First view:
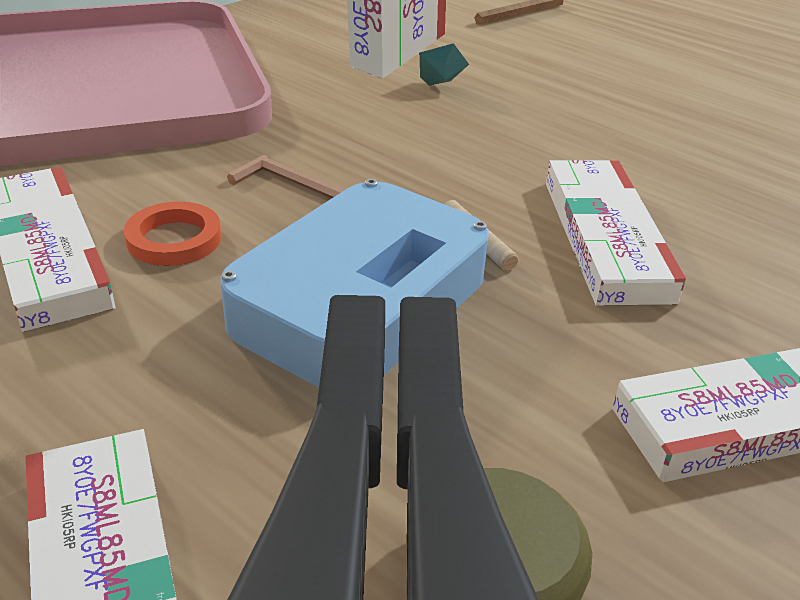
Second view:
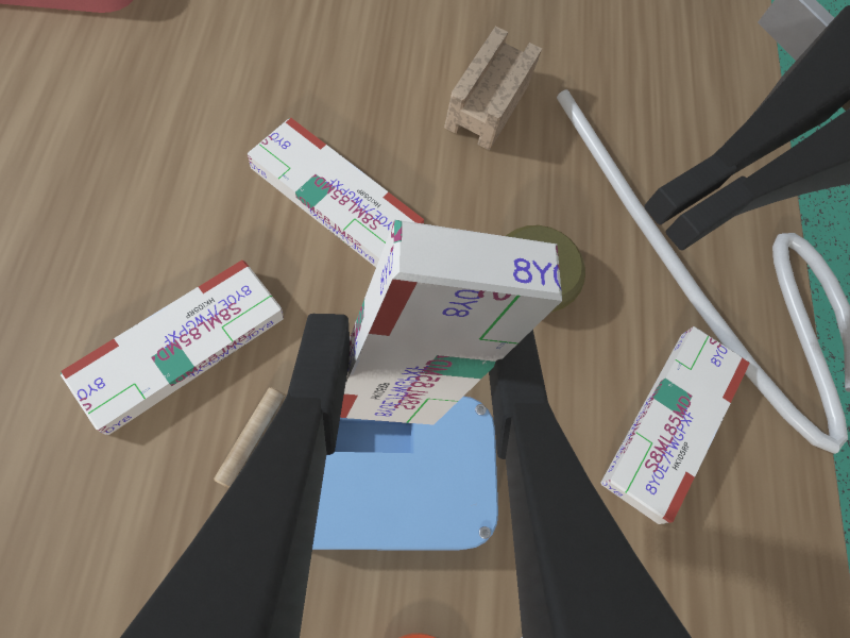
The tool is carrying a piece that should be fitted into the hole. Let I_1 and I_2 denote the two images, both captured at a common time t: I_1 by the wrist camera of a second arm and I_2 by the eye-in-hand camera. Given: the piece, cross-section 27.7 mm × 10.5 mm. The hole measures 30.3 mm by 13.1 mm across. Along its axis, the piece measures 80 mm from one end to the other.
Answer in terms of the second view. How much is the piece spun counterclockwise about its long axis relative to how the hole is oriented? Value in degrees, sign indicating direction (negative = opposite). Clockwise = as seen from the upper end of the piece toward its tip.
-1
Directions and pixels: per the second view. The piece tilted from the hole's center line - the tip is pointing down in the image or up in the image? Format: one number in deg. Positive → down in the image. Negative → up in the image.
3
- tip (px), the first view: (398, 52)
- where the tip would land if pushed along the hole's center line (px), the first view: (390, 253)
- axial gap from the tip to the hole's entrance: 6.45 cm
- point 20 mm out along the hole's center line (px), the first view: (405, 201)
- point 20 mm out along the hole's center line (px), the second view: (374, 423)
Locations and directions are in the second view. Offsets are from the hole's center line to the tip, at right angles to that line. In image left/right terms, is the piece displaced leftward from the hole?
No
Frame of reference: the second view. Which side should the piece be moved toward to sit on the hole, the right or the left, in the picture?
left
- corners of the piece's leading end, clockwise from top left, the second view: (336, 382), (430, 391), (429, 422), (334, 414)
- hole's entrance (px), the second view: (372, 434)
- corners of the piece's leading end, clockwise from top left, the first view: (354, 68), (413, 27), (440, 37), (382, 79)
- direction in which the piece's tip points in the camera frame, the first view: [0.00, 0.70, 0.72]
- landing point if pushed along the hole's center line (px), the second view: (374, 444)
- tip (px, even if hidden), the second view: (383, 402)
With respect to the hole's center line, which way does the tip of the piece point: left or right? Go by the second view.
left
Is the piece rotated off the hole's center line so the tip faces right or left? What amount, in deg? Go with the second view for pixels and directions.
8° left
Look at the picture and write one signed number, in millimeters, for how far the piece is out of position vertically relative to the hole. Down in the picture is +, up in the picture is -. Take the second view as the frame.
+3.7 mm
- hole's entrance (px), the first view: (402, 256)
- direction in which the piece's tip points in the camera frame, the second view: [-0.25, 0.40, 0.88]
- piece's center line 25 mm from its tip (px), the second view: (403, 372)
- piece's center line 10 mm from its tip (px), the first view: (398, 17)
